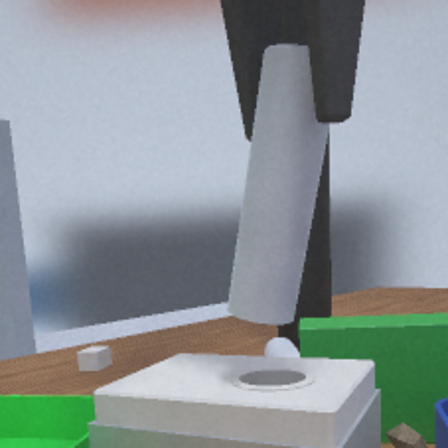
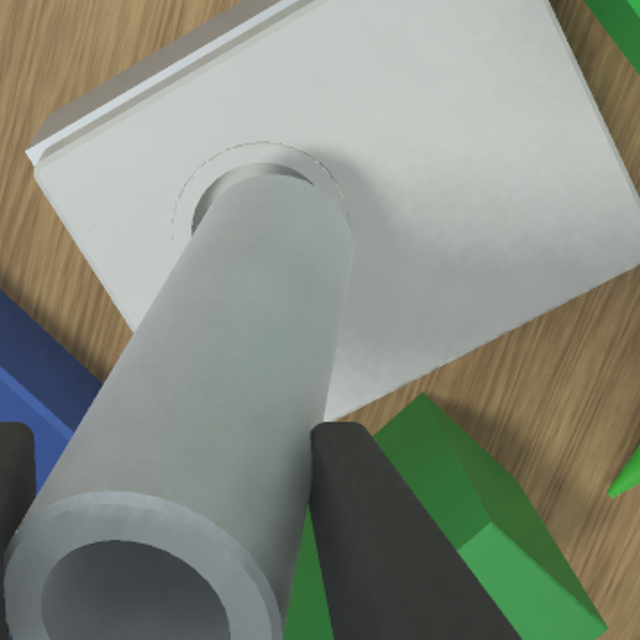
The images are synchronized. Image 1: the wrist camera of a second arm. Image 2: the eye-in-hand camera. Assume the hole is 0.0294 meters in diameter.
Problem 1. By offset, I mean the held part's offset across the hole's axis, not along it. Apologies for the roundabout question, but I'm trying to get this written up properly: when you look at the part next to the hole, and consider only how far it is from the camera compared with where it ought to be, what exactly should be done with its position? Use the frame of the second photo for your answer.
Move it farther from the camera
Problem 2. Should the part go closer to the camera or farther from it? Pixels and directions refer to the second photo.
Farther
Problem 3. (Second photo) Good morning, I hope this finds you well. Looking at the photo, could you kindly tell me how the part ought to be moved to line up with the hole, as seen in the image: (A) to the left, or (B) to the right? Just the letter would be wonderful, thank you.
A
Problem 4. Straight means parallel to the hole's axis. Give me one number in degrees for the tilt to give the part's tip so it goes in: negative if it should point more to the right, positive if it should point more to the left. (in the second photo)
+14°
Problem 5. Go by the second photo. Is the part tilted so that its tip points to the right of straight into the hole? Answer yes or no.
yes
